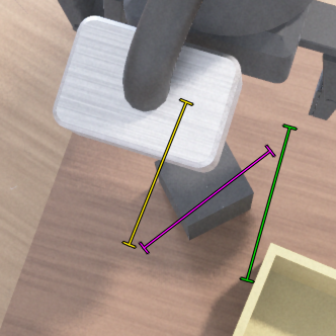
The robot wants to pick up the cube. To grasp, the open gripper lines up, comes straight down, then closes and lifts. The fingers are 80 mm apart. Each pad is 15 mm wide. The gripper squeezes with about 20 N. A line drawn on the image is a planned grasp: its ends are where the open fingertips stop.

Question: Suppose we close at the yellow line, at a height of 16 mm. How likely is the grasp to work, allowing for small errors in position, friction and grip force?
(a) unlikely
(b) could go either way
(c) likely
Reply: a
